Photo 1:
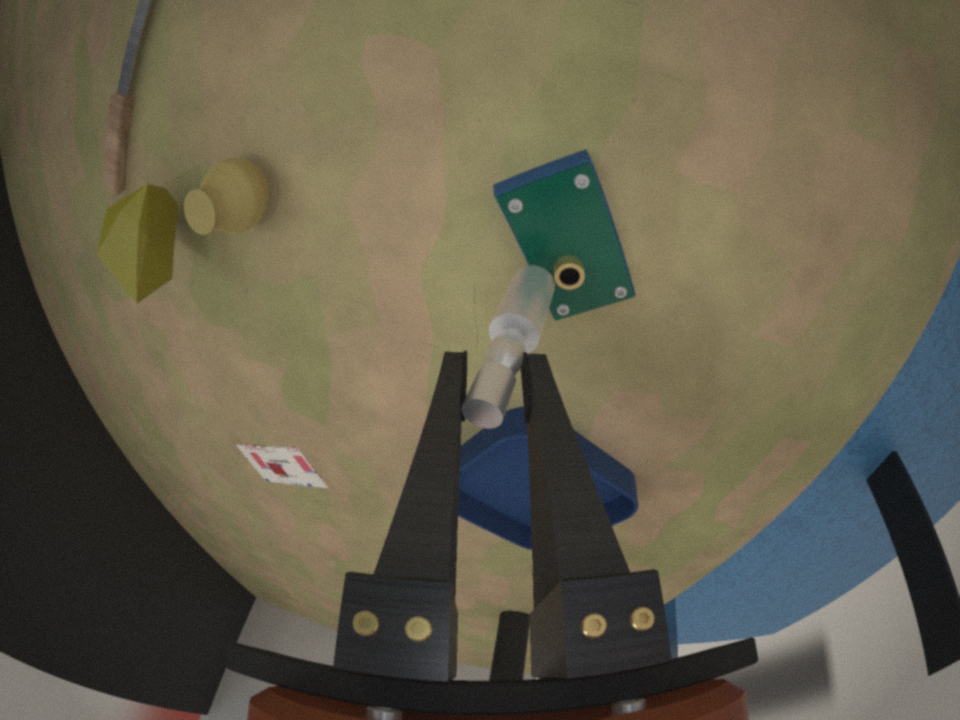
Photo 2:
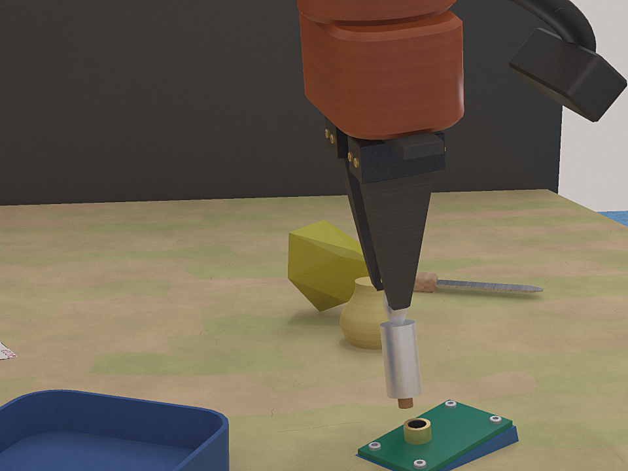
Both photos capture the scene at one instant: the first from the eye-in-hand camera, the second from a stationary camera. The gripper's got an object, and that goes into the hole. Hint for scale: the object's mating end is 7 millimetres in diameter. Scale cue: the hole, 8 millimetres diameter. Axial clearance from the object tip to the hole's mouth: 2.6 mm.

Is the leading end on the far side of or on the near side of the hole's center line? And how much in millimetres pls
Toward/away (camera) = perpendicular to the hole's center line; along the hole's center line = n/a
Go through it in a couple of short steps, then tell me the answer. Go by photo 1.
Photo 1: leading end at (536, 277), hole at (569, 276)
Photo 2: leading end at (405, 406), hole at (416, 423)
Let g be the gap along the axis, d the offset away from photo 1's camera, and s the offset to the right in photo 1
s ≈ -13.4 mm
In photo 1 it looks -1.7 mm out along the axis: 0.52 g + 0.85 d + 0.07 s = -1.7
In photo 2 it looks 8.1 mm out along the axis: 0.89 g - 0.23 d - 0.39 s = 8.1
Solving: g = 2.6 mm, d = -2.5 mm
Answer: 2.5 mm to the near side
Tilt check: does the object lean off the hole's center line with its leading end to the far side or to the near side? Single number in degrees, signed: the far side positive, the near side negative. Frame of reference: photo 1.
4
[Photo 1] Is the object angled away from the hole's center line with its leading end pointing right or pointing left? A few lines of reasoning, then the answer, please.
Leading end at (536, 277)
50 mm back along its center line: (505, 355)
If it were straight, that would be at (536, 363)
The difference has a component of 30.0 px left
At about 3.34 px/mm, that's 30.0 / 3.34 = 9.0 mm
Its rear end leans asin(9.0 / 50) = 10° that way, so its leading end points right
Answer: Right
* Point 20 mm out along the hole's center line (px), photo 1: (573, 304)
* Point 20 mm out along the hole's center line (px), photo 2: (414, 383)
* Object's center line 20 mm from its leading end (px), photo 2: (401, 365)
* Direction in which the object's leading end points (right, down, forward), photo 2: [0.11, 0.99, 0.11]
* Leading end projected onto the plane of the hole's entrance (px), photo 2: (406, 412)
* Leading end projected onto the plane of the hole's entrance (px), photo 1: (536, 273)
